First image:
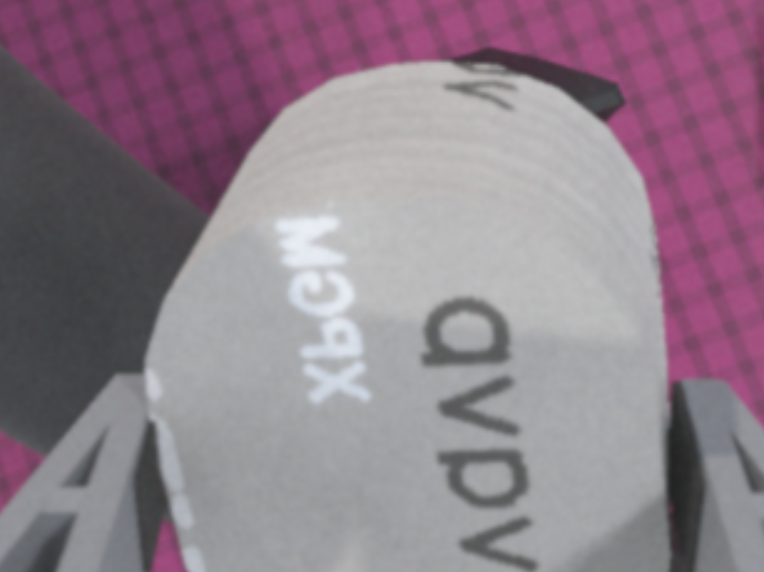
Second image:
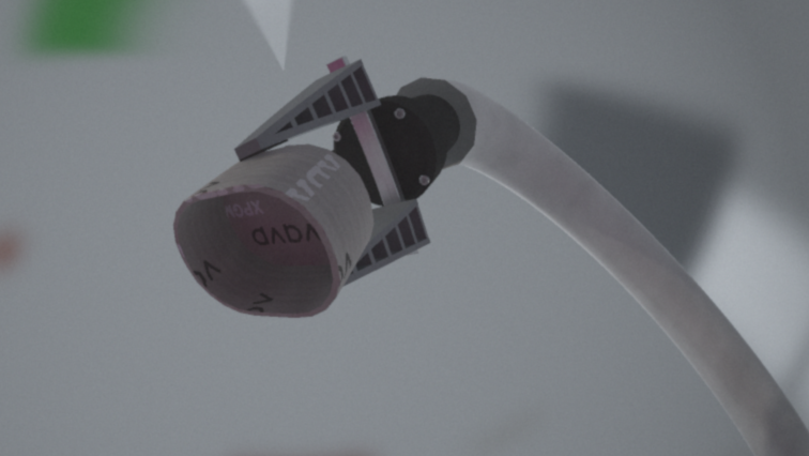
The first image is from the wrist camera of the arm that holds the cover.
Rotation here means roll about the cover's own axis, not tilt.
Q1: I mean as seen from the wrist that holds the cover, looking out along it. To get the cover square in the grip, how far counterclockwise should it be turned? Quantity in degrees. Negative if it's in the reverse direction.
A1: -8
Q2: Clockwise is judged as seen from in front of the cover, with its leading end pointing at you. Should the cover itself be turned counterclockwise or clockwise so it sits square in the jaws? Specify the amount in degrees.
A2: counterclockwise, 8°
